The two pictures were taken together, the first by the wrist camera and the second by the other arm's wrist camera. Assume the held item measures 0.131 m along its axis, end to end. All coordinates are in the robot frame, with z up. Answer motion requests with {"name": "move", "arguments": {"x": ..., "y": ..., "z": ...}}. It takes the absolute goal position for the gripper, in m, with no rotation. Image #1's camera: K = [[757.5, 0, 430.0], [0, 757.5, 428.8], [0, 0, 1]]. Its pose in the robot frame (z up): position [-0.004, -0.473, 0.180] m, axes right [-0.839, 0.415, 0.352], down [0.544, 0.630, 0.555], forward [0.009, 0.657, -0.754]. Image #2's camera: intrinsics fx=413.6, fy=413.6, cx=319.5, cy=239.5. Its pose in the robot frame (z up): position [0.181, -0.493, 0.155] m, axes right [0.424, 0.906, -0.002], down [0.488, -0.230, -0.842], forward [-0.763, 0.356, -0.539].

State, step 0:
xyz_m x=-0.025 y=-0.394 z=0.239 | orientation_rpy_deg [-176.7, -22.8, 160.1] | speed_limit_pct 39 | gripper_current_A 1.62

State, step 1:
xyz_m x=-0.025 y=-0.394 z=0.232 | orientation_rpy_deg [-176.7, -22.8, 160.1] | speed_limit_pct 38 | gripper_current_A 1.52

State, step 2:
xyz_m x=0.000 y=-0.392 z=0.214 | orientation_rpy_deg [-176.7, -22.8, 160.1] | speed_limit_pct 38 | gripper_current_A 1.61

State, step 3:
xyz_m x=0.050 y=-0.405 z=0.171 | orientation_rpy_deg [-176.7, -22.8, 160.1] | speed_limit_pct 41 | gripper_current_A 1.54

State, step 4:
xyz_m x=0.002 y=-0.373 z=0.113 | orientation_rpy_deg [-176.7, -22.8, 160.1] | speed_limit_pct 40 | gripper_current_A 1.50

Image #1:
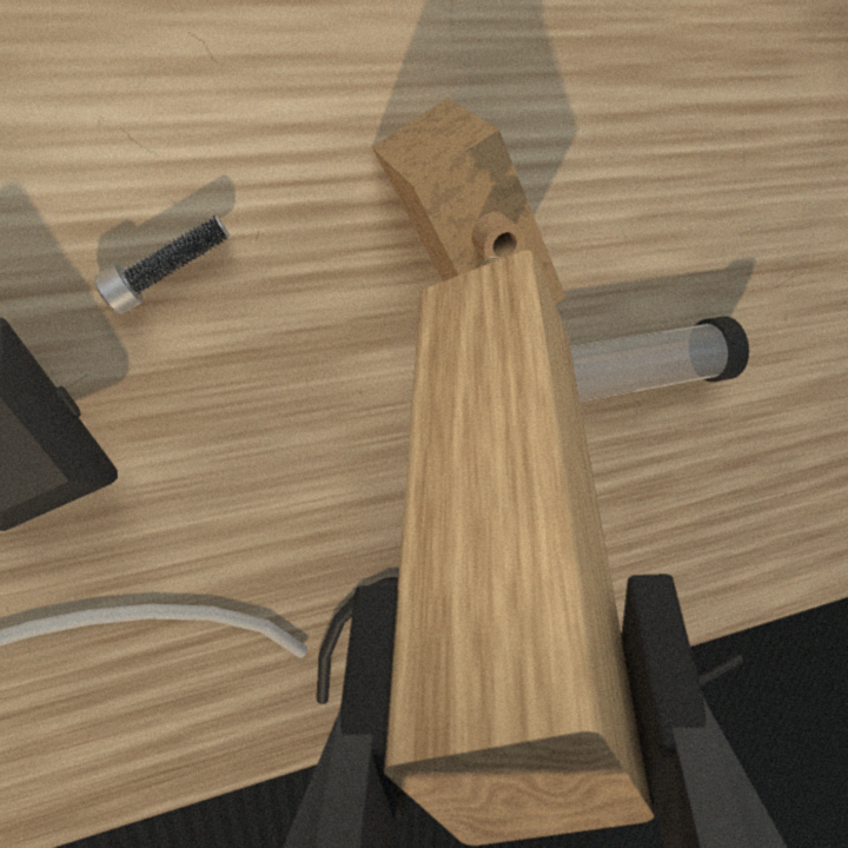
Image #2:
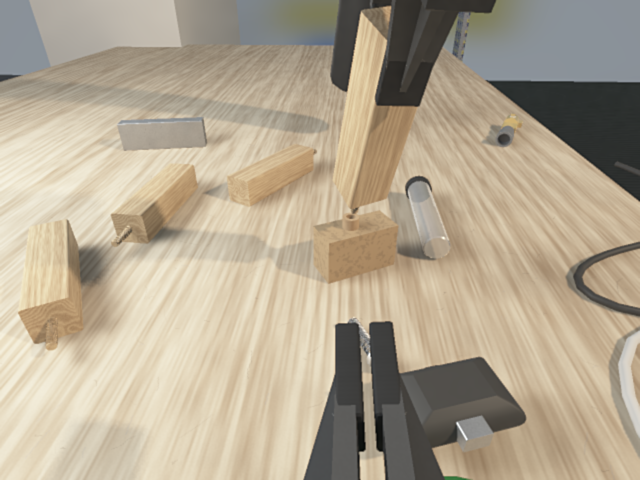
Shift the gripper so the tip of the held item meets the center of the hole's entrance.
{"name": "move", "arguments": {"x": -0.005, "y": -0.371, "z": 0.105}}

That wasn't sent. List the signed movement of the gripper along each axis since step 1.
x=0.027 y=0.021 z=-0.119

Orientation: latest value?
[-176.7, -22.8, 160.1]
